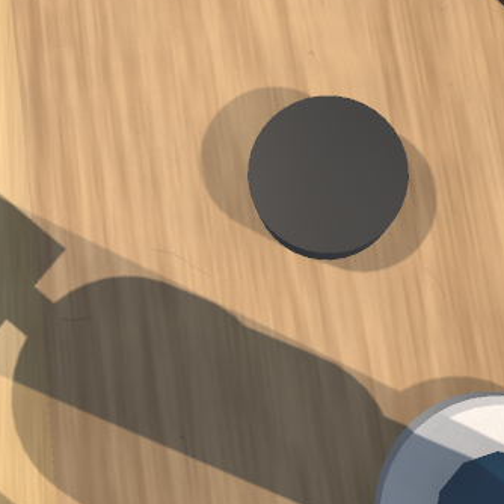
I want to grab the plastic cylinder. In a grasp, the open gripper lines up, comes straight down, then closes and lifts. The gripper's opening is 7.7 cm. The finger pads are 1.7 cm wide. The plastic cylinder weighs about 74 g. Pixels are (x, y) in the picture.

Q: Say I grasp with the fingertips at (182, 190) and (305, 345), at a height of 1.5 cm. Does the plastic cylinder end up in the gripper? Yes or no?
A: No
